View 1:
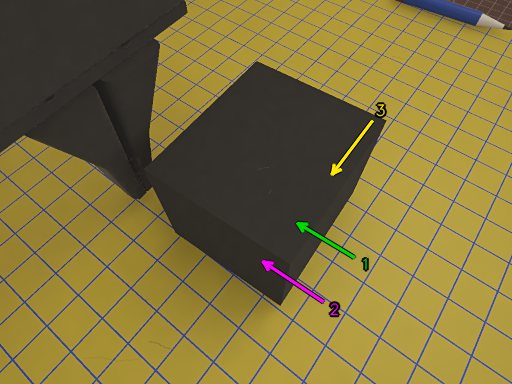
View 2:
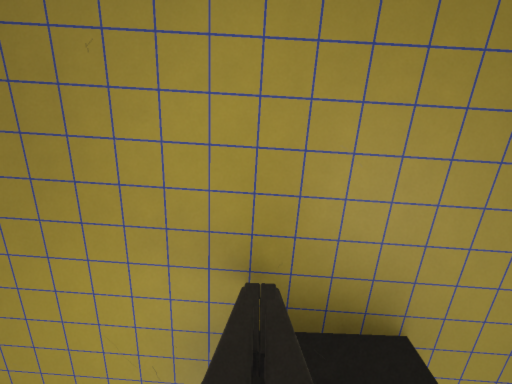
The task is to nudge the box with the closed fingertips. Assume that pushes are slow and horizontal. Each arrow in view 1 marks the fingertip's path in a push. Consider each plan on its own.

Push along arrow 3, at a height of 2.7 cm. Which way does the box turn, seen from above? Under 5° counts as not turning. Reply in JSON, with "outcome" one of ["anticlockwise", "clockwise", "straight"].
{"outcome": "clockwise"}

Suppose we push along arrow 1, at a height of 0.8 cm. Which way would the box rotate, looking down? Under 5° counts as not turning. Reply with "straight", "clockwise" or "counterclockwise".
straight

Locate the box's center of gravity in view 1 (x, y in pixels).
[268, 183]
